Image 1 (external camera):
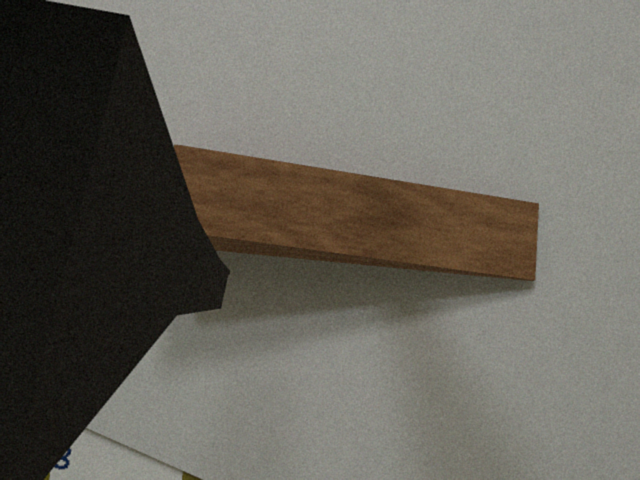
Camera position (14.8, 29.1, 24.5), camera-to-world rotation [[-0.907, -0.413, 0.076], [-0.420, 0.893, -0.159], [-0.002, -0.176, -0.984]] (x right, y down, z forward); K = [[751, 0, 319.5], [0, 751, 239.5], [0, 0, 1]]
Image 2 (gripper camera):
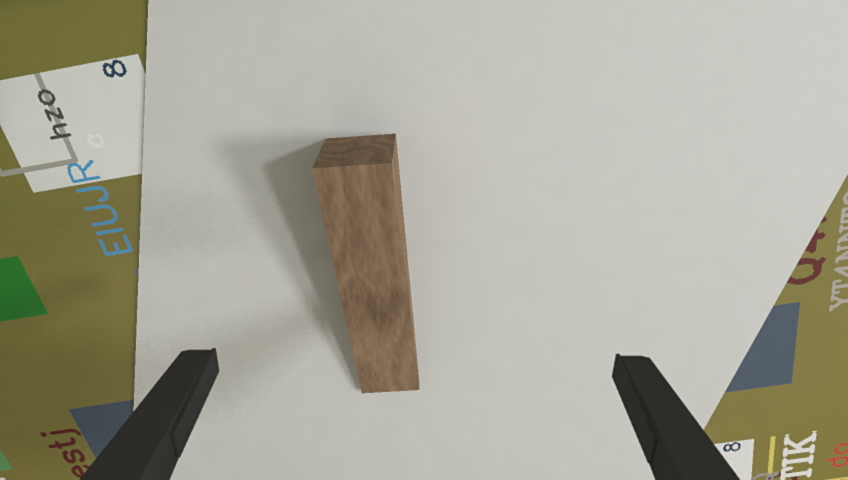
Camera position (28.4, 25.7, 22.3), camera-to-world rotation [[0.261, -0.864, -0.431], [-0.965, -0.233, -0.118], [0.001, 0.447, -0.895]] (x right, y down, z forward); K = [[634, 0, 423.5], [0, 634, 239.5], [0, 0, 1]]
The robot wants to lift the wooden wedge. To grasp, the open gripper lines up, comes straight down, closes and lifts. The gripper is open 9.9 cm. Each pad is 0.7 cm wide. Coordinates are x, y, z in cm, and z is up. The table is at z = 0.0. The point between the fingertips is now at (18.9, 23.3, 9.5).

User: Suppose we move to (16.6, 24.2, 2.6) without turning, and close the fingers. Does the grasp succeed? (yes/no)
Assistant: no
